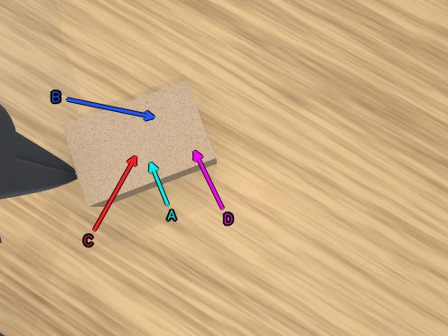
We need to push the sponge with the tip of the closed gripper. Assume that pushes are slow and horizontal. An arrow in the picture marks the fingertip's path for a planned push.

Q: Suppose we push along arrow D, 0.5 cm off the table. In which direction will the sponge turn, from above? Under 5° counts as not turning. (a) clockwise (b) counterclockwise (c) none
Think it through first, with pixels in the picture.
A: The push goes from [222, 208] to [195, 152].
In the picture, it goes mostly up.
The center of mass is at [143, 145].
The push's line passes right of the center of mass.
Pushing up, right of the center of mass, turns it counterclockwise.
Answer: b
